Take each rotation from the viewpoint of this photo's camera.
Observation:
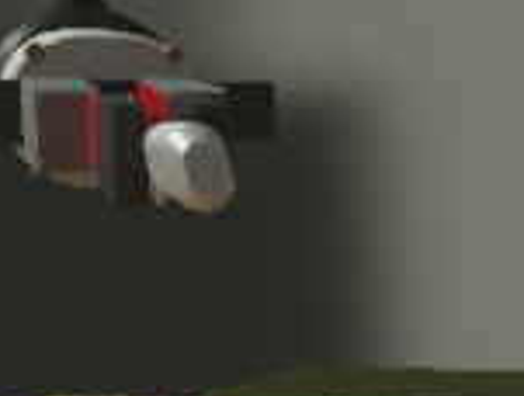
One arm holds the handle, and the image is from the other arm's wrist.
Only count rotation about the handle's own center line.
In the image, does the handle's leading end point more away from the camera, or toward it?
toward

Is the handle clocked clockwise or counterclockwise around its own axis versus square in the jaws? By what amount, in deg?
13 degrees counterclockwise
